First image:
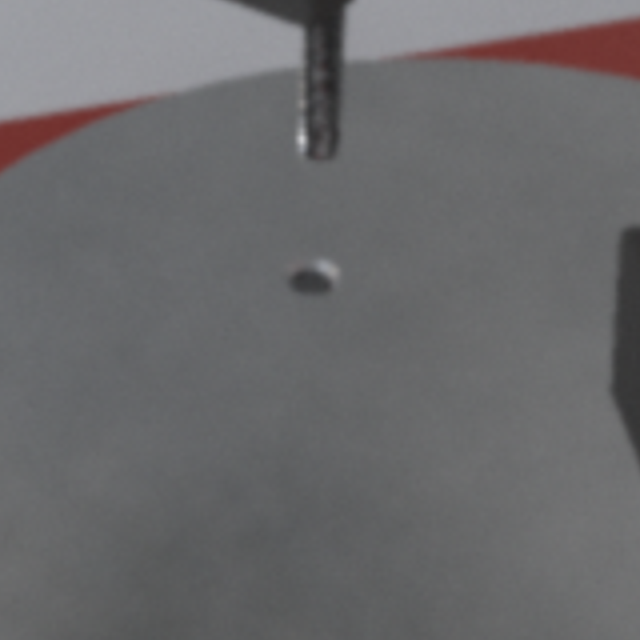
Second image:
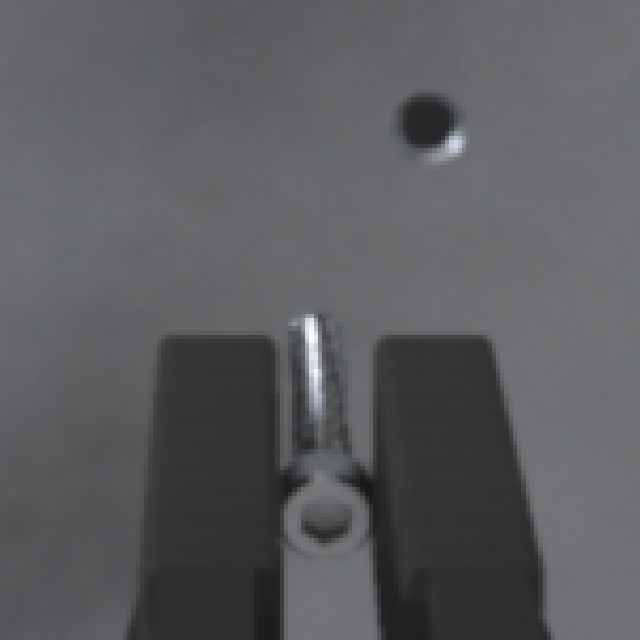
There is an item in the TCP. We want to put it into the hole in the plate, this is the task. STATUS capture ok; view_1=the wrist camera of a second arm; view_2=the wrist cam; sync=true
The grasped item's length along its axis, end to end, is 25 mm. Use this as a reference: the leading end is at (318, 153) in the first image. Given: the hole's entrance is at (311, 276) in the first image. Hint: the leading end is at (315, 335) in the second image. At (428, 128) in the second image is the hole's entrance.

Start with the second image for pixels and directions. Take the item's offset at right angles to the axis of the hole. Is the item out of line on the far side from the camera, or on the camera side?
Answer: On the far side from the camera, 5.1 mm.
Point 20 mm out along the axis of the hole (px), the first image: (319, 119)
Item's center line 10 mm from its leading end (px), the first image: (323, 65)
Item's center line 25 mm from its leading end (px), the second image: (326, 519)
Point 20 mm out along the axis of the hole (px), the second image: (448, 231)
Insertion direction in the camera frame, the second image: [-0.02, -0.24, 0.97]
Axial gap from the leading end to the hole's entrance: 23.7 mm
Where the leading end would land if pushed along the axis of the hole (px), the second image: (307, 202)
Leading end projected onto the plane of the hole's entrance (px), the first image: (308, 348)

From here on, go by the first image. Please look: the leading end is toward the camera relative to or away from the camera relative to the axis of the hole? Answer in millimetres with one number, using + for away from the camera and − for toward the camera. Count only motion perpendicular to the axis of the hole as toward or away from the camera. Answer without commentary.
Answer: -11.8
